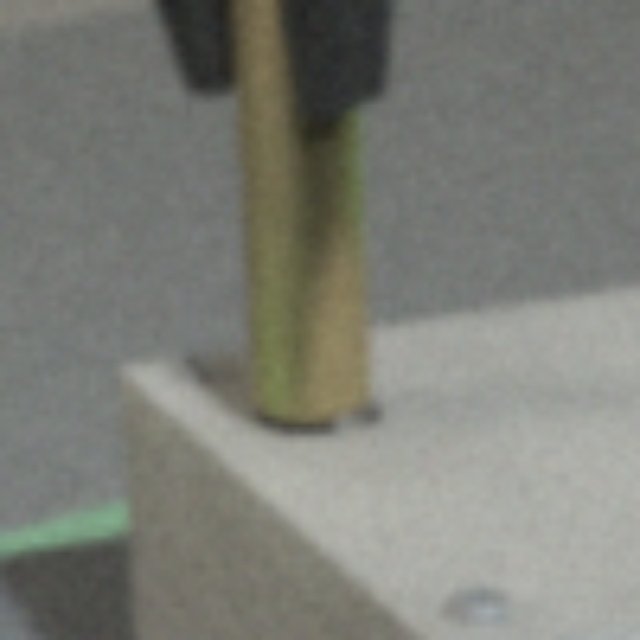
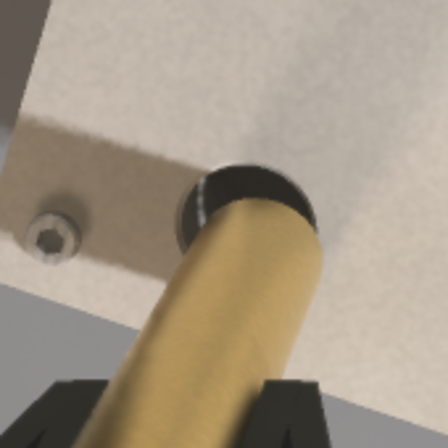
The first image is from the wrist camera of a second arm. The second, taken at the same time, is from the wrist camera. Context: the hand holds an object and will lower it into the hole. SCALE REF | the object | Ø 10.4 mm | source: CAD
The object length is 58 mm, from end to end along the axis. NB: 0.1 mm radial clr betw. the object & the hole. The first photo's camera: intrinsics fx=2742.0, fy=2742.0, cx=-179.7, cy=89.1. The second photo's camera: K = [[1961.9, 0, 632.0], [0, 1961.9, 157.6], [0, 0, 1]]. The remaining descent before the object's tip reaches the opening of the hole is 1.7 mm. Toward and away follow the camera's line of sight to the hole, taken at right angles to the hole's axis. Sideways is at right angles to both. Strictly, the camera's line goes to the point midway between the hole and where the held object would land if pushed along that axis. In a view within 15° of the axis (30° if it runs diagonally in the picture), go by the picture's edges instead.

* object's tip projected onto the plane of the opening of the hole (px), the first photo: x=312, y=422
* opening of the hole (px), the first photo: x=317, y=413
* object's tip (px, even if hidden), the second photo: x=259, y=256
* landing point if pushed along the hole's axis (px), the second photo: x=263, y=249
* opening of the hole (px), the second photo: x=246, y=228
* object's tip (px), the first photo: x=311, y=403
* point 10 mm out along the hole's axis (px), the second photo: x=221, y=272
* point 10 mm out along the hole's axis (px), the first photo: x=312, y=303
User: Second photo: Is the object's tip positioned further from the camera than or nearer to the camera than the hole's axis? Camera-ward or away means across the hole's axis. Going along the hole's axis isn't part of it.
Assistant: further
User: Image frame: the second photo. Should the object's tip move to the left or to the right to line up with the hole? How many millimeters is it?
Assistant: 2.1 mm left
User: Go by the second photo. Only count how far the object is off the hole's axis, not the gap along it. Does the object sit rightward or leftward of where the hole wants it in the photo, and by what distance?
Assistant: Rightward, 2.1 mm
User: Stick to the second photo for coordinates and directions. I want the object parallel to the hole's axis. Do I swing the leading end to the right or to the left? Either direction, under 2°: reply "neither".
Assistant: neither
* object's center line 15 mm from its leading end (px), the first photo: x=304, y=236
